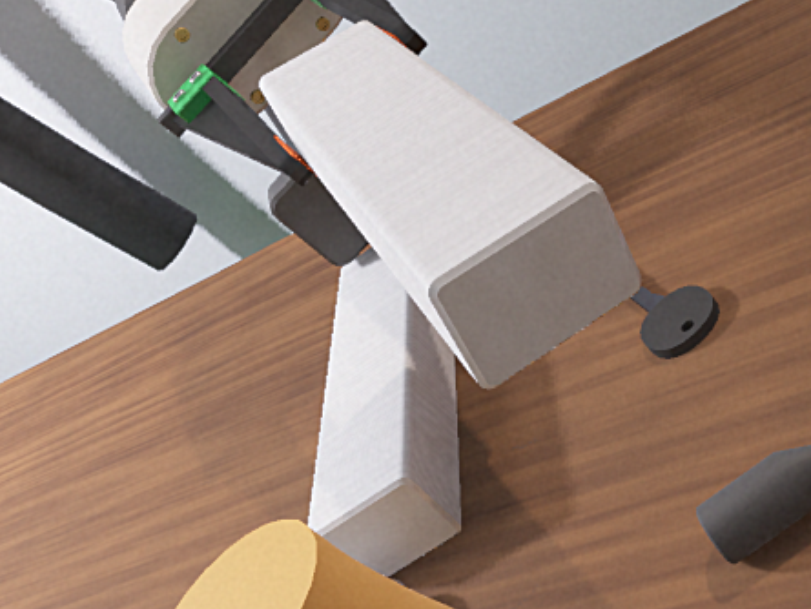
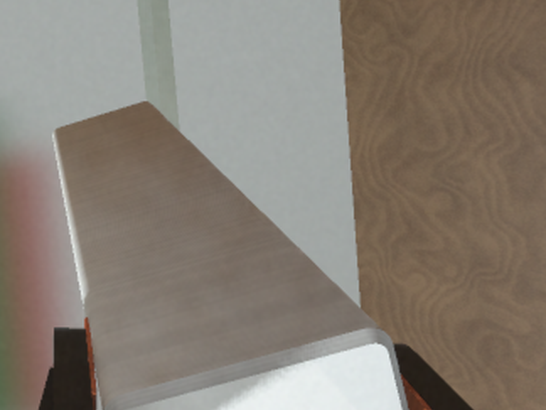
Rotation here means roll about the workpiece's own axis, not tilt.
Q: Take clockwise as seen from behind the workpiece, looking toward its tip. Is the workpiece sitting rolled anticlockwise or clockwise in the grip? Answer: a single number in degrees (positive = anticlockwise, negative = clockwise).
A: 18.6

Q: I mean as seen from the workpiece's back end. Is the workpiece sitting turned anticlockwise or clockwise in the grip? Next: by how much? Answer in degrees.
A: 18.6° anticlockwise

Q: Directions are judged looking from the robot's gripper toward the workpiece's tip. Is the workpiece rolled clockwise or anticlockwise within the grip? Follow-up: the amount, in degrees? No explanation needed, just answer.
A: 18.6° anticlockwise

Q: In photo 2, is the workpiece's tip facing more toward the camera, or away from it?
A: Away
